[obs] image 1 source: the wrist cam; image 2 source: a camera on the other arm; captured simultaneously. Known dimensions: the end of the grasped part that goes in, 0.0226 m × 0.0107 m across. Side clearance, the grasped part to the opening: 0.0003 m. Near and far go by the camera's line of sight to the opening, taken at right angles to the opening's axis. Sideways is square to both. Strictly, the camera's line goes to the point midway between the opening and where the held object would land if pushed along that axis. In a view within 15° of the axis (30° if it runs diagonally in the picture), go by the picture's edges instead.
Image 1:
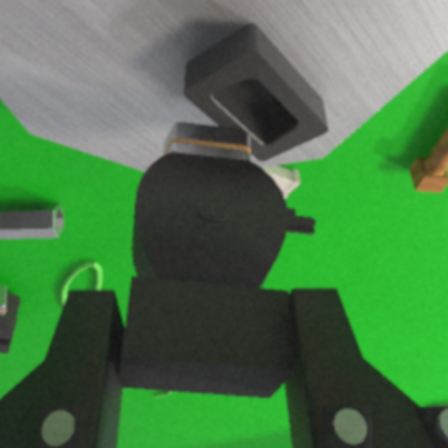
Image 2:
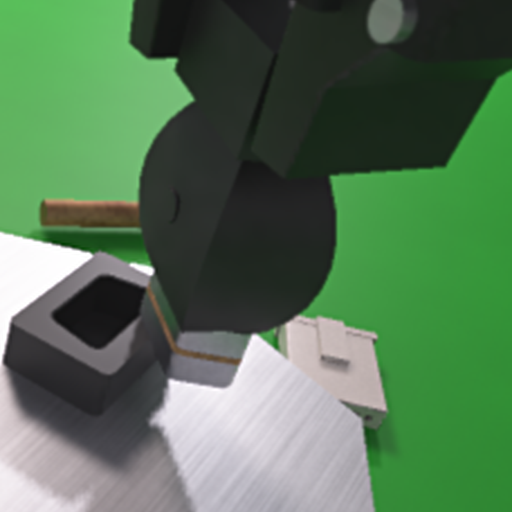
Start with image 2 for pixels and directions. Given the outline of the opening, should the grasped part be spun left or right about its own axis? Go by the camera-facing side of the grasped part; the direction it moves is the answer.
left

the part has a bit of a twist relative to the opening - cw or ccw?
ccw

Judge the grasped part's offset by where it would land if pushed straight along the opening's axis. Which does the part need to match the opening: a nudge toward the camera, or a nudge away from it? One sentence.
It needs a nudge away from the camera.

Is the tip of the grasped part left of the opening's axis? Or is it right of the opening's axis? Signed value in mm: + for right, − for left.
14.4
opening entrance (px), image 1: (258, 112)
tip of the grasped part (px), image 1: (208, 138)
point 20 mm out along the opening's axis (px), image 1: (262, 180)
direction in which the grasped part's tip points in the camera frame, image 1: [0.03, -0.76, 0.64]
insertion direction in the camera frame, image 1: [0.03, -0.76, 0.64]
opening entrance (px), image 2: (104, 307)
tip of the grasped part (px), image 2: (180, 345)
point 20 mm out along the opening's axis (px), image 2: (130, 213)
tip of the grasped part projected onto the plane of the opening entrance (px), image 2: (180, 346)
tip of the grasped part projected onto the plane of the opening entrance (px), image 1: (208, 138)
